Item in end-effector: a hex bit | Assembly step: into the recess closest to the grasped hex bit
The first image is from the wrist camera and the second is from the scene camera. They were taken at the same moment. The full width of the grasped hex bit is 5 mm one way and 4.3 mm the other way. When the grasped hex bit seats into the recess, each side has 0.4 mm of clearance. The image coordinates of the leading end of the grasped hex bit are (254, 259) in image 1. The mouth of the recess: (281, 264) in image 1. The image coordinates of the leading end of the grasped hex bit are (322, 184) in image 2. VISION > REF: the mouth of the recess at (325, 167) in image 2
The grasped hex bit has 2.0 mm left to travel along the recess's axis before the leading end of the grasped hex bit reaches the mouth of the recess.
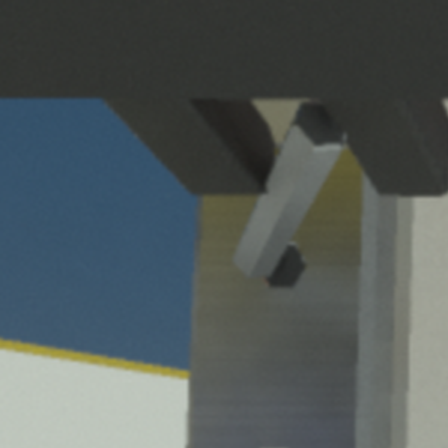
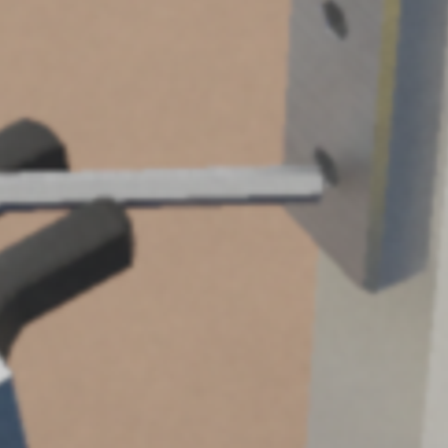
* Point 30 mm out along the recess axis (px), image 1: (154, 173)

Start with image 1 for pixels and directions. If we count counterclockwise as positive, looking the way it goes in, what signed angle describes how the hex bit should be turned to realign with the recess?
-15°

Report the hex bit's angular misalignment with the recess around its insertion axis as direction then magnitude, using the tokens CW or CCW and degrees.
CCW 15

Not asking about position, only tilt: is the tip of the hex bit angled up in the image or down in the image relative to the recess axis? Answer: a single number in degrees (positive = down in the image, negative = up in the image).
1
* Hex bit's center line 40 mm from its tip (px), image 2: (6, 193)
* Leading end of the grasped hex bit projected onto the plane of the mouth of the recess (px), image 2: (335, 178)
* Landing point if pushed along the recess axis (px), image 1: (261, 264)

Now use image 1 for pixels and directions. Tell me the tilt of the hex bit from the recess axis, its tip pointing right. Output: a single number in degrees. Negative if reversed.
-30

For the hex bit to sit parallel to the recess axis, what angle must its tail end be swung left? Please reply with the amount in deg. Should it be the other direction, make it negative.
30
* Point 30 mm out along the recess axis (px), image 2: (124, 252)
